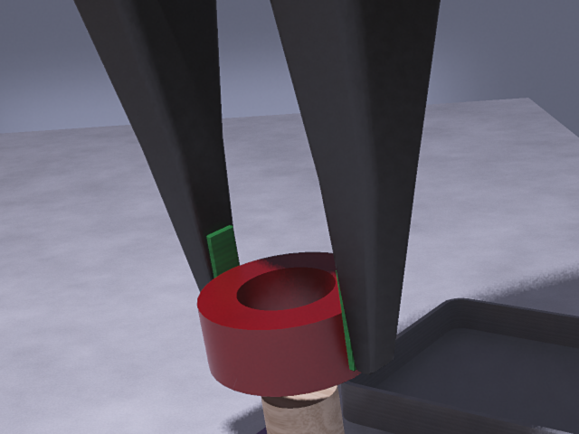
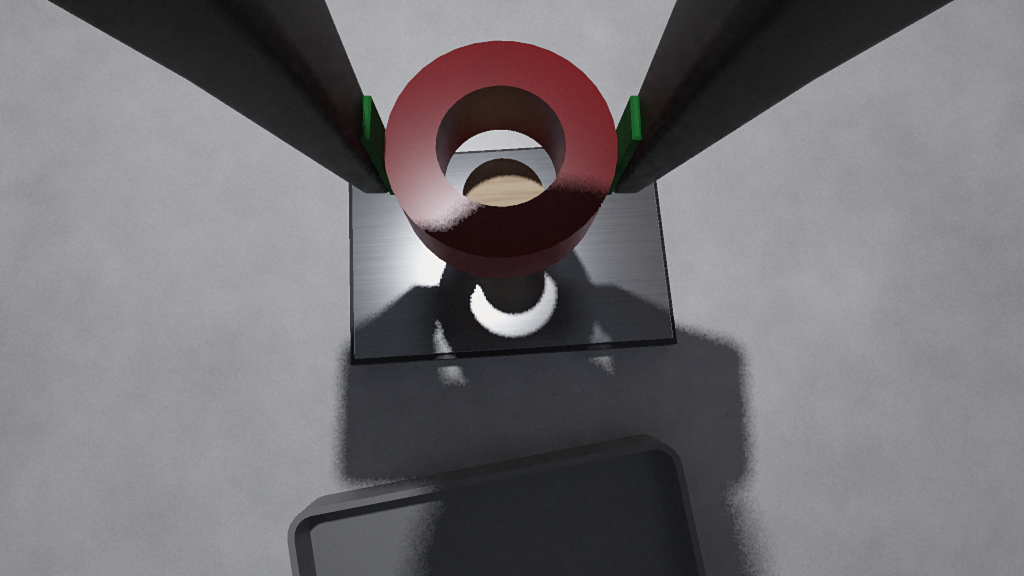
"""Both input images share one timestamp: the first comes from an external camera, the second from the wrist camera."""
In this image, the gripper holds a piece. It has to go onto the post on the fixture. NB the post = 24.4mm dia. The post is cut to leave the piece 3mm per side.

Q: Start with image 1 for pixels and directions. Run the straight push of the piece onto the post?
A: Yes. It's lined up and straight, so push it straight on.
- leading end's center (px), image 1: (295, 350)
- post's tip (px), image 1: (298, 387)
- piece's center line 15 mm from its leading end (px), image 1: (288, 307)
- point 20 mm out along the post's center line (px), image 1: (289, 330)
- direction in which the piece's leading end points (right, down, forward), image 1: [0.14, 0.93, 0.34]
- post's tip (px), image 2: (503, 196)
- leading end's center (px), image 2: (500, 181)
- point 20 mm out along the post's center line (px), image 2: (503, 168)
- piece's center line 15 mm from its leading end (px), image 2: (500, 156)
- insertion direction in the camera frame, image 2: [0.00, 0.19, 0.98]
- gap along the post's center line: 13 mm
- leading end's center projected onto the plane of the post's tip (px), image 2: (500, 198)
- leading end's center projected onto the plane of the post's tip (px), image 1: (301, 387)
